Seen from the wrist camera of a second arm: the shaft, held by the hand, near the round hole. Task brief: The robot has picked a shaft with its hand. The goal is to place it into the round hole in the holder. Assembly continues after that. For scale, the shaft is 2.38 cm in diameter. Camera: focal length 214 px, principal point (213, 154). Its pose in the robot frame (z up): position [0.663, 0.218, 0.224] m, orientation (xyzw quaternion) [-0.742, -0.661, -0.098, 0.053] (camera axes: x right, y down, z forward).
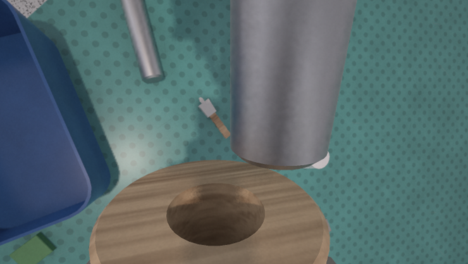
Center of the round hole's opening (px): (215, 208)
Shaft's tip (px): (275, 152)
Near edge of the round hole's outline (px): (206, 245)
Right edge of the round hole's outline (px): (264, 211)
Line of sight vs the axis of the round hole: 53°
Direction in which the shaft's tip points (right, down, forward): [0.03, 0.92, 0.39]
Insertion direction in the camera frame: [0.03, 0.92, 0.39]
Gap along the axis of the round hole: 14 mm
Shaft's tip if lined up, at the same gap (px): (213, 161)
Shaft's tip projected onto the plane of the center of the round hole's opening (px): (271, 196)

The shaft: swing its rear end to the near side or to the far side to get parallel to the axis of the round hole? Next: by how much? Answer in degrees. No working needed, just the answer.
0°

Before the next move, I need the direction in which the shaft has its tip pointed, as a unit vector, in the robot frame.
[0.94, 0.00, -0.33]

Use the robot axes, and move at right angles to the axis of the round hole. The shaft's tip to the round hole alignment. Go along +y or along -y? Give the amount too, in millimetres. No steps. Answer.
-y, 17 mm

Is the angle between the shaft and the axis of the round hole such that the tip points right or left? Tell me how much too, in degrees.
0°

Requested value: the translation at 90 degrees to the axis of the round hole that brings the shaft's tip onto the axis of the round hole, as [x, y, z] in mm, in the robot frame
[0.1, -16.8, 0.4]

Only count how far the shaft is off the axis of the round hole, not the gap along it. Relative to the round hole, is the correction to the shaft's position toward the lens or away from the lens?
Toward the lens
